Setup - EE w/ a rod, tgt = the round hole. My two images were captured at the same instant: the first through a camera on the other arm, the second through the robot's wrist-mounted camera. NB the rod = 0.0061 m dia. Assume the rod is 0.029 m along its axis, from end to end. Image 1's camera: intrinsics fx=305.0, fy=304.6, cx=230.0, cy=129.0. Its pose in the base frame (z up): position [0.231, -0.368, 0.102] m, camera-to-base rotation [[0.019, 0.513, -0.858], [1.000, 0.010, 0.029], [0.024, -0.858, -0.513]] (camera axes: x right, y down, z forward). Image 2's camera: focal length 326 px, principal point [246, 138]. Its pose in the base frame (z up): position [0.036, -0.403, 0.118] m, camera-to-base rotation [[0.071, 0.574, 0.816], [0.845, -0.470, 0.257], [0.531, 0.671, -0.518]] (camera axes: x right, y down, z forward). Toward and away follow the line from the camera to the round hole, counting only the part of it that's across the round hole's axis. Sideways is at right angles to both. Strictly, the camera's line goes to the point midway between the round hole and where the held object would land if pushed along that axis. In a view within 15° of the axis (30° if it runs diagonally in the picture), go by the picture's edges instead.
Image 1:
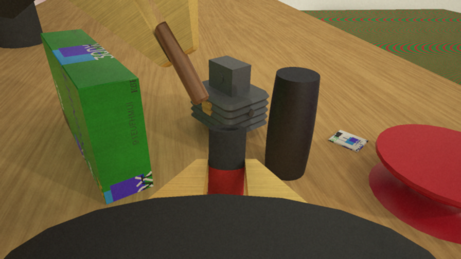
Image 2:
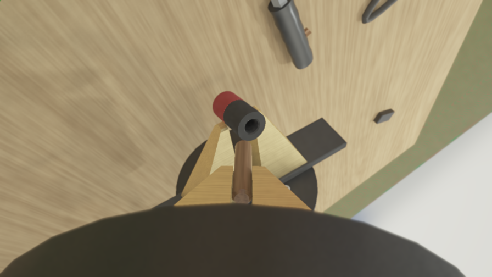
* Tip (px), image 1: [202, 101]
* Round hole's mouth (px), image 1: [227, 128]
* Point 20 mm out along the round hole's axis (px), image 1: [229, 69]
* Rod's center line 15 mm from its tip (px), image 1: [181, 62]
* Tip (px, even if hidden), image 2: [243, 146]
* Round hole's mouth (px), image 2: [252, 126]
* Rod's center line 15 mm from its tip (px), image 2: [242, 170]
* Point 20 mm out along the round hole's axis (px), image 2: [280, 150]
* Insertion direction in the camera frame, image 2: [-0.50, -0.45, 0.74]
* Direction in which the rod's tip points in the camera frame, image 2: [0.01, -0.52, 0.85]
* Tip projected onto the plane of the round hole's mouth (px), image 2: [232, 135]
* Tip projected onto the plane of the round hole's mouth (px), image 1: [201, 127]
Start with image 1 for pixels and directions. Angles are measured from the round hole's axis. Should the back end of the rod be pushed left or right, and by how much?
Right, 29°
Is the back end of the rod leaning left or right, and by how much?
Left, 29°
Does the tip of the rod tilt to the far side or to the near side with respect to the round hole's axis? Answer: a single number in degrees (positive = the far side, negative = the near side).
-9
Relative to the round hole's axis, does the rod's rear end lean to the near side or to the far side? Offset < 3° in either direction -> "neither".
Far side
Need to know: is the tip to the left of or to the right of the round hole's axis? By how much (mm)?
8.9 mm left
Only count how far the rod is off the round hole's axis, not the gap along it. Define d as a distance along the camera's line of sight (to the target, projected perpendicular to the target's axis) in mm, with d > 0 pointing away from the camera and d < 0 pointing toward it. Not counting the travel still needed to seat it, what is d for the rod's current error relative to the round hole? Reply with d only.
1.0
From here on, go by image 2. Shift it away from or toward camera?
Away
